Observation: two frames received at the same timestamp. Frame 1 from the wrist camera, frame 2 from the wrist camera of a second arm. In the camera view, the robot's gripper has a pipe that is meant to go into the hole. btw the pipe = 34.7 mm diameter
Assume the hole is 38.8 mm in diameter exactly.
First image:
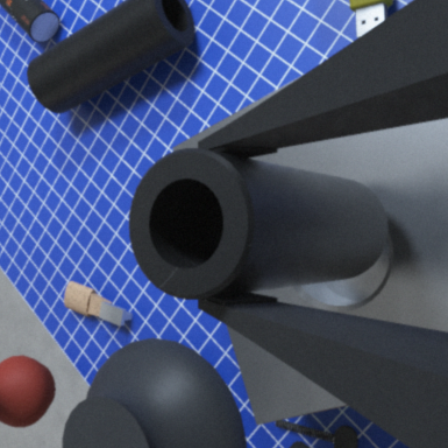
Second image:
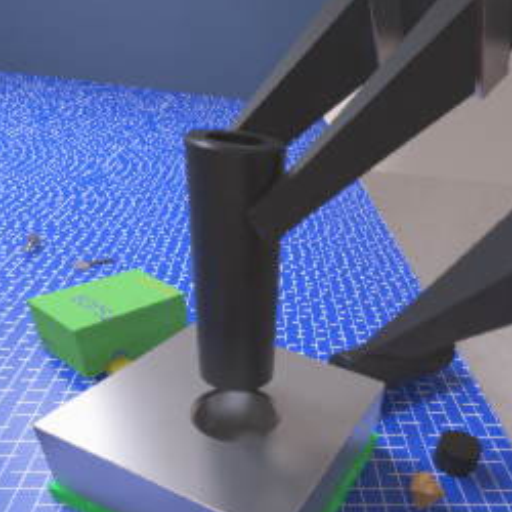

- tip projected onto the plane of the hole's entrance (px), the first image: (354, 228)
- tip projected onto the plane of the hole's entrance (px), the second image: (237, 397)
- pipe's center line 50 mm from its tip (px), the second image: (236, 262)
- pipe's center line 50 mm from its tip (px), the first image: (269, 226)
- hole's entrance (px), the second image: (236, 412)

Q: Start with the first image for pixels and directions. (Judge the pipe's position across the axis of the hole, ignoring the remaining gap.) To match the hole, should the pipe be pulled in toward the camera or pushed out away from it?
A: Pushed out

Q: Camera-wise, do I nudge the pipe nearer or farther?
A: farther
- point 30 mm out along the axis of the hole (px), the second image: (235, 357)
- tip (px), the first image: (336, 228)
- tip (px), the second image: (236, 370)
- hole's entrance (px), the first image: (334, 253)

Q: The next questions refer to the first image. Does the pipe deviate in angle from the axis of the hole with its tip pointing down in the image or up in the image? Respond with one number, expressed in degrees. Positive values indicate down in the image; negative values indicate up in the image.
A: 0

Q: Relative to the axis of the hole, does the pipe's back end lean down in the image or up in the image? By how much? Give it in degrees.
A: 0 degrees

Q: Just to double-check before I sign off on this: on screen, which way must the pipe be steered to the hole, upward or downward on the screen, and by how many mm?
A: Downward, 8.6 mm

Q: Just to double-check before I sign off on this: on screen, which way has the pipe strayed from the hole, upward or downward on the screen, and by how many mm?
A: Upward, 8.6 mm

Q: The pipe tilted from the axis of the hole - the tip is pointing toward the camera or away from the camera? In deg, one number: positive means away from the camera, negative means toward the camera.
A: 1
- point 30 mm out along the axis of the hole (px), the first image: (298, 255)

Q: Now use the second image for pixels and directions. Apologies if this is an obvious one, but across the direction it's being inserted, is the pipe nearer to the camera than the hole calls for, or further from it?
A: further

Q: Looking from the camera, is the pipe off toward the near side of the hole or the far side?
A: Far side
